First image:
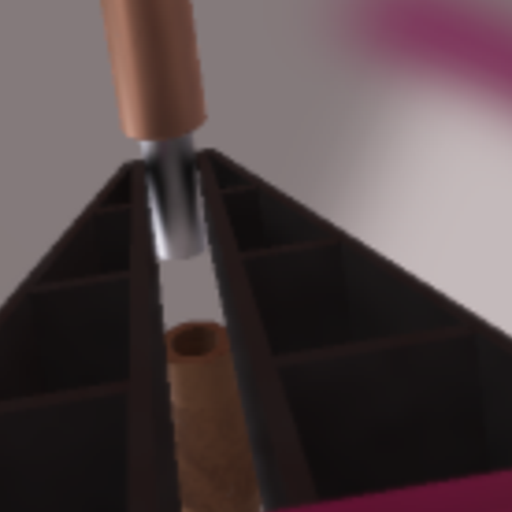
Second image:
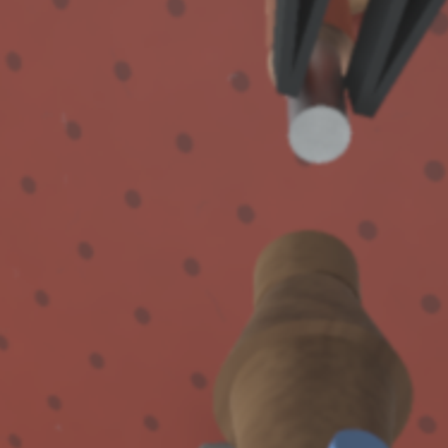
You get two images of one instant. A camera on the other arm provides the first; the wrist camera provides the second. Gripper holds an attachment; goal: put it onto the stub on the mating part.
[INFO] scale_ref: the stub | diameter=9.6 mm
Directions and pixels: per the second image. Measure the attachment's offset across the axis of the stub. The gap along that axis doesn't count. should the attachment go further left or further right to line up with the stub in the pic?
further right
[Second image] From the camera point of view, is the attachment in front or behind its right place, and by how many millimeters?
Behind, 8.0 mm
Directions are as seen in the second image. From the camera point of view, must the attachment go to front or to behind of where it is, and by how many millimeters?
To front, 8.0 mm
